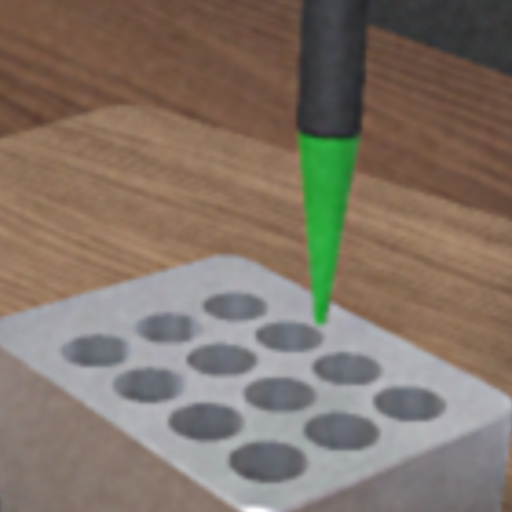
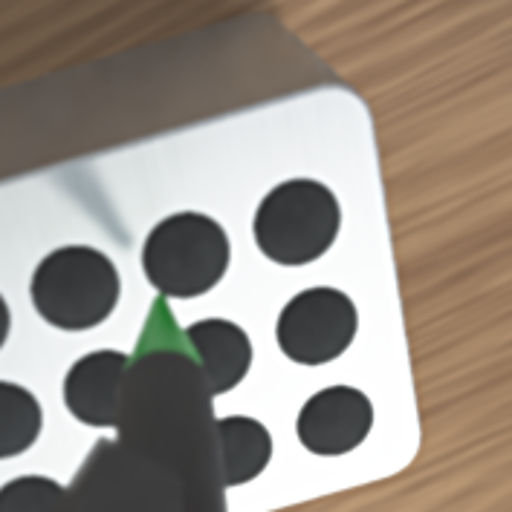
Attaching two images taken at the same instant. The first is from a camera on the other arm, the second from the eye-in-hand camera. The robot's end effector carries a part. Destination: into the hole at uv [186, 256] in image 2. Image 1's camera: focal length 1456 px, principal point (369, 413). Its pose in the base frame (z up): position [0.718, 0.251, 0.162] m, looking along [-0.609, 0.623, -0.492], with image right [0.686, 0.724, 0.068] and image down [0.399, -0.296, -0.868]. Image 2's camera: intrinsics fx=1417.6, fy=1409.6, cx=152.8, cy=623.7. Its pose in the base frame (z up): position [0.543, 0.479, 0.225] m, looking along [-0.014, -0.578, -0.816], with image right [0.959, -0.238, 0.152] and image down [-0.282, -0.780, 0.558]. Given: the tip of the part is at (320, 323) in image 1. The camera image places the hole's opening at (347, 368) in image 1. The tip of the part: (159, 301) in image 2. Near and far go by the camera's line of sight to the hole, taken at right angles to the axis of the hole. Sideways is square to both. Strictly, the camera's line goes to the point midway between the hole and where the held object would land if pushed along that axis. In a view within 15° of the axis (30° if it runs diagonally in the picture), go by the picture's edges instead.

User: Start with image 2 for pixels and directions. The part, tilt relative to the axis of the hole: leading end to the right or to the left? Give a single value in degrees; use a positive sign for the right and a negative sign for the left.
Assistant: 6
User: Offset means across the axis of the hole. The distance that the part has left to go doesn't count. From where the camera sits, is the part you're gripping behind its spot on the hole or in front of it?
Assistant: Behind
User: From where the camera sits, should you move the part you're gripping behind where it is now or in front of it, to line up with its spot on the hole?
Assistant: In front
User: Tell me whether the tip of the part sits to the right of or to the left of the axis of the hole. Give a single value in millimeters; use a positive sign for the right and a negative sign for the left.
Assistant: -5.6
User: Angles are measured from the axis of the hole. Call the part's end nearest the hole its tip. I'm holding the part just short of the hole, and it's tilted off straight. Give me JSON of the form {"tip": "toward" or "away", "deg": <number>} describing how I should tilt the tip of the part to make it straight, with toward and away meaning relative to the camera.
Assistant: {"tip": "toward", "deg": 7}
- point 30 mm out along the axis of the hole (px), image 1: (358, 207)
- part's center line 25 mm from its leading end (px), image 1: (326, 181)
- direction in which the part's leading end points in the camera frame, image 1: [-0.06, 0.93, 0.35]
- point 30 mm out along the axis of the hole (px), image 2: (230, 345)
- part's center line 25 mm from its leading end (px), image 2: (163, 369)
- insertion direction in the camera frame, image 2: [-0.15, -0.56, 0.82]
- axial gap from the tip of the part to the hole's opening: 7.2 mm
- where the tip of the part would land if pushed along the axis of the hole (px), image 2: (151, 281)
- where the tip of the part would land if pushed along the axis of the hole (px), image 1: (318, 360)
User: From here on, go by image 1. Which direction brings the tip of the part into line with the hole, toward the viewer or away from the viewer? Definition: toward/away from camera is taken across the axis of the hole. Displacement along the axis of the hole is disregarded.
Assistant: toward
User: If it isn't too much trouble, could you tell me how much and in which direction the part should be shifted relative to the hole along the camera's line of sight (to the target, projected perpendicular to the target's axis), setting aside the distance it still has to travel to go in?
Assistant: 2.4 mm toward the camera
